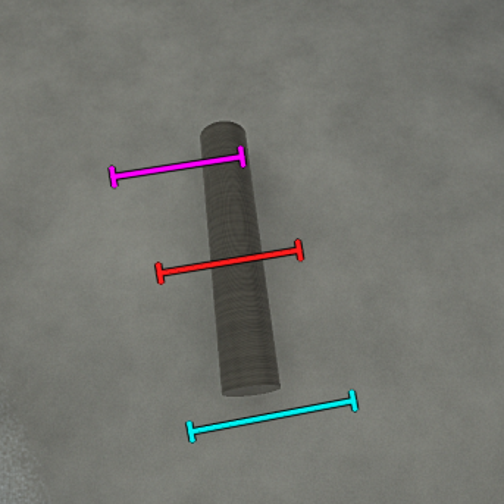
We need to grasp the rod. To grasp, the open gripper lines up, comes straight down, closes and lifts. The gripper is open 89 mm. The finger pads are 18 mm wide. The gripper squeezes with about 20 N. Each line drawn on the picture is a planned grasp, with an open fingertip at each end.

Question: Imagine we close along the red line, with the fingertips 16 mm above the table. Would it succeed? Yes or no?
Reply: Yes
